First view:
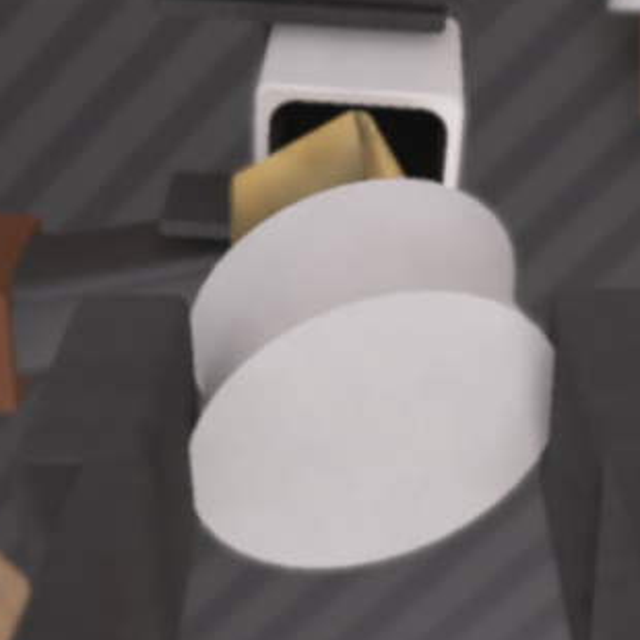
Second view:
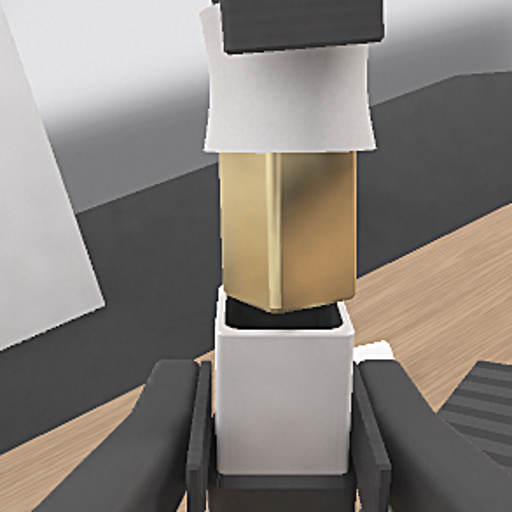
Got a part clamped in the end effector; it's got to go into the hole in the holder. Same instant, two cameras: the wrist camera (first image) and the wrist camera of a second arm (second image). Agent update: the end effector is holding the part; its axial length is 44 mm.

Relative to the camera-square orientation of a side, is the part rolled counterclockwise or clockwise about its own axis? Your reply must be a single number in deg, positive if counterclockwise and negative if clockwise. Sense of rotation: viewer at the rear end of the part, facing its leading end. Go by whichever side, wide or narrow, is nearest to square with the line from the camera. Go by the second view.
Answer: 34.8
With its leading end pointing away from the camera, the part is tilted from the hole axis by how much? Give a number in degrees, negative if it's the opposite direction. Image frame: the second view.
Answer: -7.2
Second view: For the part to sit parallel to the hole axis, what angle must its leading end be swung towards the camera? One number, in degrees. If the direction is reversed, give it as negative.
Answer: -7.2
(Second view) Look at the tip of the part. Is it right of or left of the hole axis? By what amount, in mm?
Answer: Right, 1.1 mm
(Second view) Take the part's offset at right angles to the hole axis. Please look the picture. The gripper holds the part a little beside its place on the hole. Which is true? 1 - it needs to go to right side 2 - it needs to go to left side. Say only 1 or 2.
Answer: 2
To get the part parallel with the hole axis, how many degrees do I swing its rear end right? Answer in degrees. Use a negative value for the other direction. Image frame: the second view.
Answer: 1.8
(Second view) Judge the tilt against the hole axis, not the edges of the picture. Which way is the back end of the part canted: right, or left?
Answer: It's canted left.
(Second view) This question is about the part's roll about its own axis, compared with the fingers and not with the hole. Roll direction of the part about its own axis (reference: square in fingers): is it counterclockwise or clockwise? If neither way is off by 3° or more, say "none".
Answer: Counterclockwise
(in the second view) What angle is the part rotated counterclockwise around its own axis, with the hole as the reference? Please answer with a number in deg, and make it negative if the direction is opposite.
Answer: 31.5
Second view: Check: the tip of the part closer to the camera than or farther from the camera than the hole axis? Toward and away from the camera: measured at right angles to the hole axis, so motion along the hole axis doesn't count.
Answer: Closer
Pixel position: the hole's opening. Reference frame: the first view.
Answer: (355, 187)
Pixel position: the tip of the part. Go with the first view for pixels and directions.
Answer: (330, 205)
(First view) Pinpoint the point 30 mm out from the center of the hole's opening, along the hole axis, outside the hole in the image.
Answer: (342, 330)
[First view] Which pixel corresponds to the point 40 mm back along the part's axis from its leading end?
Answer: (368, 407)
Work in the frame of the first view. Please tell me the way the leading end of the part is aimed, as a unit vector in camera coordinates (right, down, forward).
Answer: [-0.10, -0.56, 0.82]
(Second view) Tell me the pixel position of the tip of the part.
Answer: (288, 295)
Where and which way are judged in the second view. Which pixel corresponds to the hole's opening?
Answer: (281, 305)
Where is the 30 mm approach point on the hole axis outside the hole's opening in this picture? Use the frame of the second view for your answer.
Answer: (284, 124)
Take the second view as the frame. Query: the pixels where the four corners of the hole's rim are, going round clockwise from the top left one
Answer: (226, 285), (331, 285), (346, 329), (223, 329)
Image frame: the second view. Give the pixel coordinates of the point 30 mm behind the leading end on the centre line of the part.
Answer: (285, 106)
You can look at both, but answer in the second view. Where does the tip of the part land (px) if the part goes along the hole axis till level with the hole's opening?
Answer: (288, 311)
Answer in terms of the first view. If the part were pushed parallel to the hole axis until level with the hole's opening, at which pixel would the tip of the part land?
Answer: (332, 194)
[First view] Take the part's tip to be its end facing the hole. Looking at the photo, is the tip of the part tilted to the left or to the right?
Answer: To the left.
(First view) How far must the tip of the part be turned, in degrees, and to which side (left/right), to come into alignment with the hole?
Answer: 7.2 degrees, right
